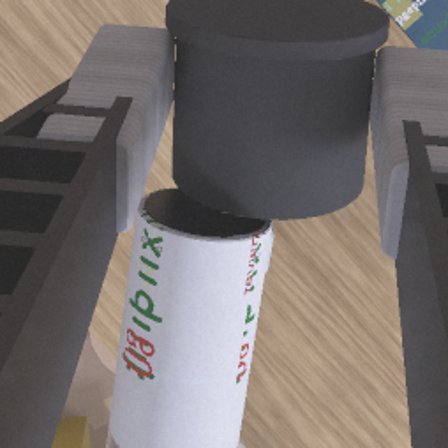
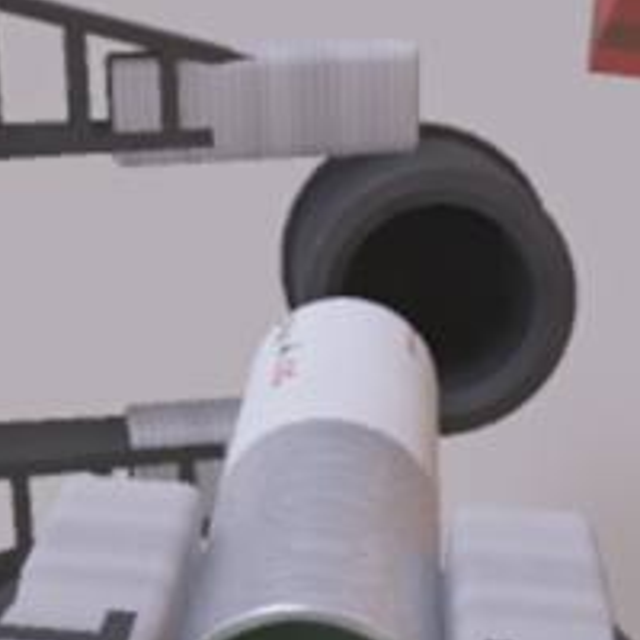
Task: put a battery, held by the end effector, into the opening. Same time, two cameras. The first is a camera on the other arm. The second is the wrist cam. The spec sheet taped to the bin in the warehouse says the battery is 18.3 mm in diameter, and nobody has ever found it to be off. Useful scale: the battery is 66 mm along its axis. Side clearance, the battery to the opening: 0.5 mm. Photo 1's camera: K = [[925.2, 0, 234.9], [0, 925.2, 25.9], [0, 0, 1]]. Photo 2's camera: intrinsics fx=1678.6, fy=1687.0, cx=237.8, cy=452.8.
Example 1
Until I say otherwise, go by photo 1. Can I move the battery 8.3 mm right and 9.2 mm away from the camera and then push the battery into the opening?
No. Tilt the battery's rear end 5.2° right and 5.4° away from the camera, pivoting on its leading end. Then make that move, and slide it straight in.

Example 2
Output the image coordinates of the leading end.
(205, 210)

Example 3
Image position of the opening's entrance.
(267, 176)

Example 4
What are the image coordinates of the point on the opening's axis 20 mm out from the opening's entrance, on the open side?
(259, 300)

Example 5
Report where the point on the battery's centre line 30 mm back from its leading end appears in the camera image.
(176, 413)

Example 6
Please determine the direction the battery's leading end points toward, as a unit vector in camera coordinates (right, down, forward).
[0.14, -0.98, -0.17]

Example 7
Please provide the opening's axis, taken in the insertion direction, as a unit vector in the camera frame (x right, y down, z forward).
[0.05, -0.96, -0.26]

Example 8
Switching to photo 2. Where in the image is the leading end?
(343, 387)

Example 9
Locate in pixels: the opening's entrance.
(439, 304)

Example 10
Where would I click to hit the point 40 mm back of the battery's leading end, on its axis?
(322, 564)

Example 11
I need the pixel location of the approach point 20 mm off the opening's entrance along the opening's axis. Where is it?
(465, 352)

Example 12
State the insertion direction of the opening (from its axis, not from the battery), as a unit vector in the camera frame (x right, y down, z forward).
[0.00, -0.29, 0.96]

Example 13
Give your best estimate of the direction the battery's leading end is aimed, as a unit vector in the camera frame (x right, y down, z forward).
[0.10, -0.37, 0.92]

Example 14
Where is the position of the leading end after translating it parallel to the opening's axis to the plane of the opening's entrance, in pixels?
(342, 384)

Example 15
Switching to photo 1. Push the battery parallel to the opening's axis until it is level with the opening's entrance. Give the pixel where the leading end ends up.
(205, 202)

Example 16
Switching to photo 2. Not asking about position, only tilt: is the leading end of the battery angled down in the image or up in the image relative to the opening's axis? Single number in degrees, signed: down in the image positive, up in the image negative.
-5.1

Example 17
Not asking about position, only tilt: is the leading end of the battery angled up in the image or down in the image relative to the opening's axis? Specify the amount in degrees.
up, 5.1°

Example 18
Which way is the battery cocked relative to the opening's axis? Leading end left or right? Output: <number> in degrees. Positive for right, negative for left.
5.5
